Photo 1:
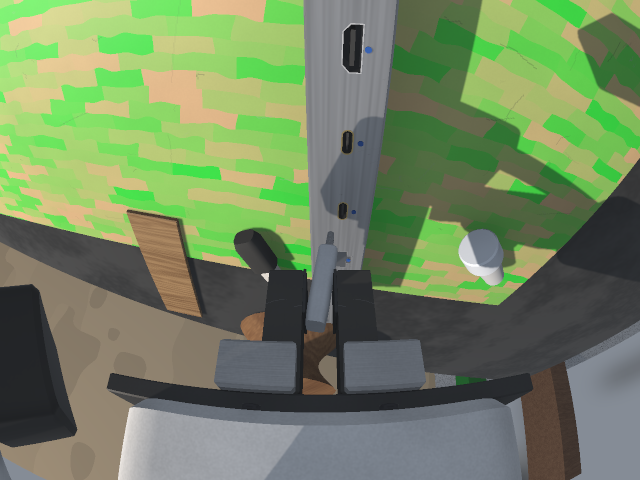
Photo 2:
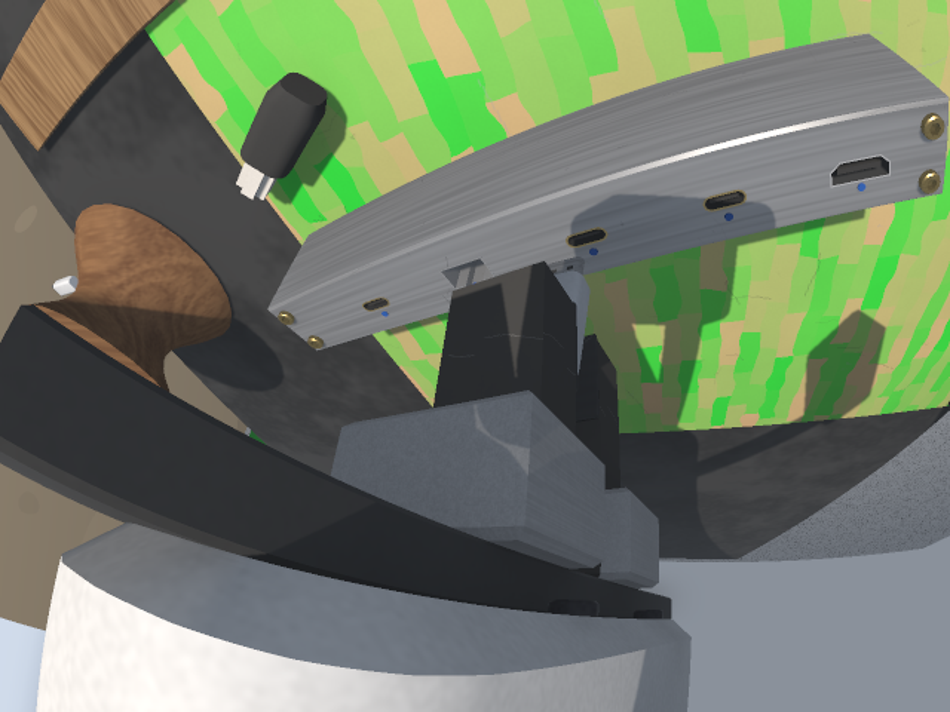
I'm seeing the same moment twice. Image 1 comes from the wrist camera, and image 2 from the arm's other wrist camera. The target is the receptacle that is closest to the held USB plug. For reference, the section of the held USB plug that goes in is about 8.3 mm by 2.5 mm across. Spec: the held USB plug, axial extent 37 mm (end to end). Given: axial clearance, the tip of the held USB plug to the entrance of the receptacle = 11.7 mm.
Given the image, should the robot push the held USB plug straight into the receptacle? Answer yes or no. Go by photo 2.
No. Swing the held USB plug's back end 4° right and 4° away from the camera, pivoting on its leading end. Move the held USB plug 4.3 mm right and 2.7 mm away from the camera. Then slide it straight in.
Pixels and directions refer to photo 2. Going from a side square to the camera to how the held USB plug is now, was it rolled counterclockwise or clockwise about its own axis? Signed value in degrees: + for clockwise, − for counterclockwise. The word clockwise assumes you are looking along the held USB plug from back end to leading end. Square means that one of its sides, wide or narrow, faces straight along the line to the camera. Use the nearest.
-31
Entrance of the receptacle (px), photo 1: (342, 211)
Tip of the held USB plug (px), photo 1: (330, 237)
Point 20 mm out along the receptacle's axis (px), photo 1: (341, 250)
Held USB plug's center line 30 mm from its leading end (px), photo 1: (318, 308)
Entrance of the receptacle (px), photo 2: (586, 237)
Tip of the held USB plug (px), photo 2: (565, 263)
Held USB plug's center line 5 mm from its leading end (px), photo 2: (562, 279)
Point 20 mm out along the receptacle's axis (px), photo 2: (585, 303)
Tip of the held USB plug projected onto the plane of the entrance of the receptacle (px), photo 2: (567, 227)
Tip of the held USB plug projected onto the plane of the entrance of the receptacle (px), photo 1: (332, 215)
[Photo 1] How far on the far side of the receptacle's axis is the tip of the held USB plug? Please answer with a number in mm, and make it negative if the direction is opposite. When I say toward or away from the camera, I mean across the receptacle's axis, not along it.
2.8
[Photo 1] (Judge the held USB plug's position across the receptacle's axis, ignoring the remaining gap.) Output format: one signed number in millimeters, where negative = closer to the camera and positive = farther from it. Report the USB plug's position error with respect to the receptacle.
2.8
